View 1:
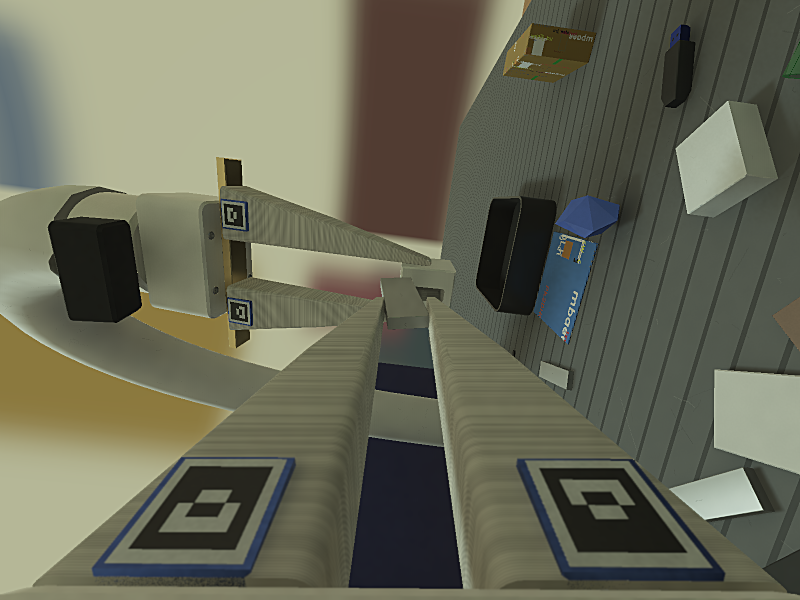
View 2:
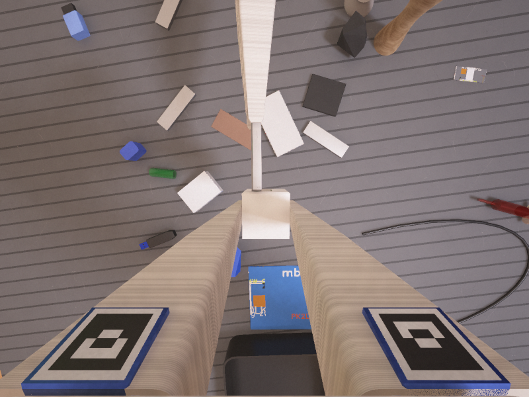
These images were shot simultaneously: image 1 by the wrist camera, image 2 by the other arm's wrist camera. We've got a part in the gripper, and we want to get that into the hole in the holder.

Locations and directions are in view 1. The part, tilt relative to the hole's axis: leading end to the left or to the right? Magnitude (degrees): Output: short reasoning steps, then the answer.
Leading end at (395,282)
50 mm back along its center line: (406,315)
If it were straight, that would be at (392,315)
The difference has a component of 13.8 px to the right
At about 2.39 px/mm, that's 13.8 / 2.39 = 5.8 mm
Its rear end leans asin(5.8 / 50) = 7° that way, so its leading end points to the left
Answer: Left, 7°

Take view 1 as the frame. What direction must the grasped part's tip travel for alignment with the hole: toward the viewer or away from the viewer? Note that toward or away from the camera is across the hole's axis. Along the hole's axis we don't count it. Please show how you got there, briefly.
View 1: leading end at (395,282), hole at (426,294)
View 2: leading end at (256,190), hole at (266,190)
Let g be the gap along the axis, d the offset away from view 1's camera, and s the offset to the right in view 1
s ≈ -16.6 mm
In view 1 it looks -9.6 mm out along the axis: 0.31 g + 0.94 d + 0.13 s = -9.6
In view 2 it looks -0.1 mm out along the axis: 1.0 g + 0.01 d + 0.07 s = -0.1
Solving: g = 1.1 mm, d = -8.3 mm
Answer: Away

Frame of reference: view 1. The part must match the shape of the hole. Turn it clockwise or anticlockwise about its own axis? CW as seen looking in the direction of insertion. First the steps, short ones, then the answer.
Across its leading end, its midline runs from (380,282) to (411,281)
Matched to the hole, that would run from (380,281) to (410,283)
So it's rolled about 6° anticlockwise
Answer: Clockwise

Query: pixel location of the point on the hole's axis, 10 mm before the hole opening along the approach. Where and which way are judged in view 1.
(427,300)

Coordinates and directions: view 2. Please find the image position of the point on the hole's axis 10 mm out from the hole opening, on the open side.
(266,175)

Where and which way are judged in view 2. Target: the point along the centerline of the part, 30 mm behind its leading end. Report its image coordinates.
(255,139)

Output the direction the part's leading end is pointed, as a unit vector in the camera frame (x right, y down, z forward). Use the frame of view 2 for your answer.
[0.01, 1.00, -0.01]

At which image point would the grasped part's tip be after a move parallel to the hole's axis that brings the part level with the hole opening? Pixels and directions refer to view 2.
(256,192)

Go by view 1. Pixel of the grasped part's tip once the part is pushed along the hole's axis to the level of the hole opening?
(395,281)
